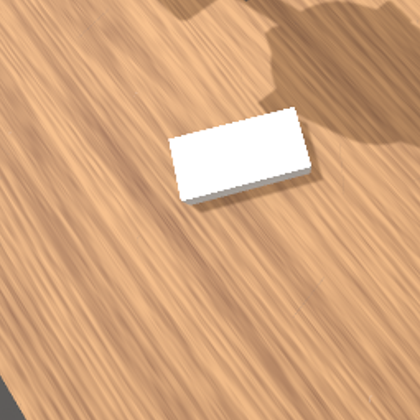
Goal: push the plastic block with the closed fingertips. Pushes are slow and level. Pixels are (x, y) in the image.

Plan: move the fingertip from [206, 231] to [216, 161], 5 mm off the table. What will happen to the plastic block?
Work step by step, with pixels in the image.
In the image, it goes mostly up.
The center of mass is at [241, 156].
The push's line passes left of the center of mass.
Pushing up, left of the center of mass, turns it clockwise.
Answer: It slides, and turns clockwise by about 35° (seen from above).
